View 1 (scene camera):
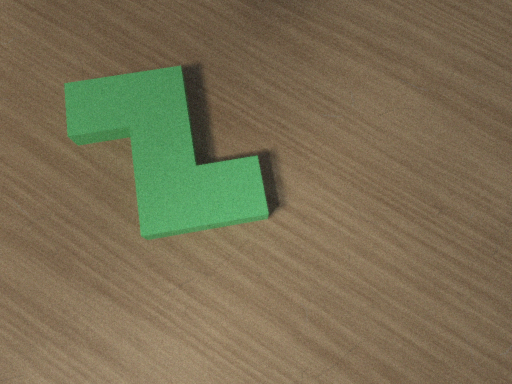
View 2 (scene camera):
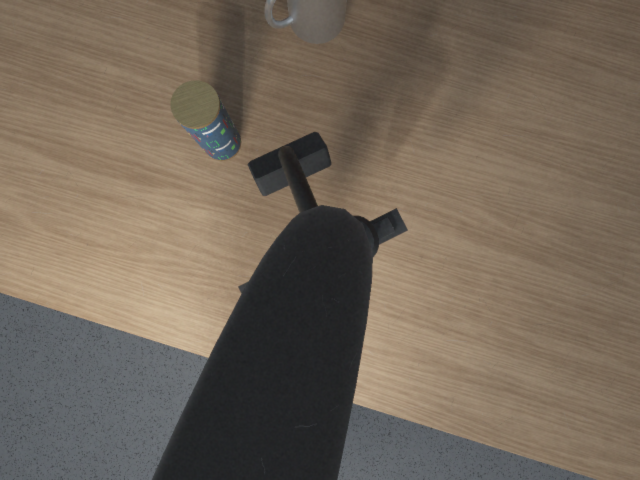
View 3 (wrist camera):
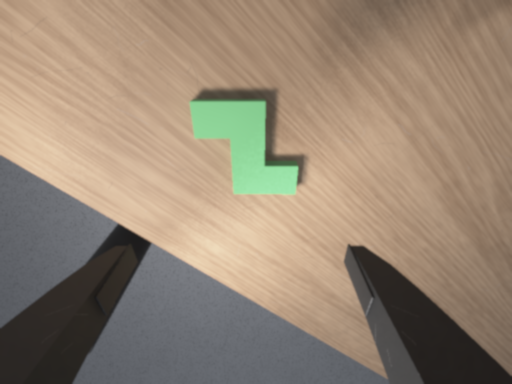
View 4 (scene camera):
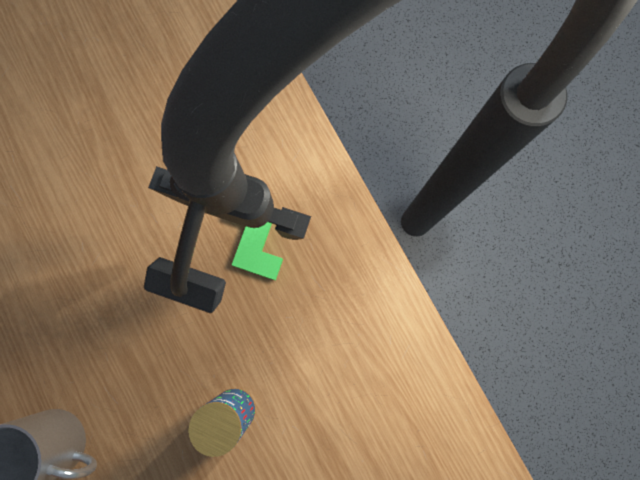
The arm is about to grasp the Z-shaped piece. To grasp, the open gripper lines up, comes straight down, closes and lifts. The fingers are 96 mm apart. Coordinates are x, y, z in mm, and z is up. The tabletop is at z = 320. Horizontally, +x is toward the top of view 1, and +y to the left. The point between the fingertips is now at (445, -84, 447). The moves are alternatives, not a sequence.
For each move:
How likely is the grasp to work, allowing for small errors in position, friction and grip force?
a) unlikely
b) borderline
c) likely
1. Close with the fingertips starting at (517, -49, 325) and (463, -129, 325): a
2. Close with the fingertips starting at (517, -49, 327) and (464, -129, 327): a
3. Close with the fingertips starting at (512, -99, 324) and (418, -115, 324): a
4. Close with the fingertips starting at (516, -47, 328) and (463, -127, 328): a
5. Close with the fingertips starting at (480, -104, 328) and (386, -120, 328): c
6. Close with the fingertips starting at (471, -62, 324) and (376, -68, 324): a
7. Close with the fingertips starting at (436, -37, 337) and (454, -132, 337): a
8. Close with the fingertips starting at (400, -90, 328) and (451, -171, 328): a
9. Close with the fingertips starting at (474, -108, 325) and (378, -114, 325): c
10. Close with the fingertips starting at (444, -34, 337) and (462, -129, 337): a
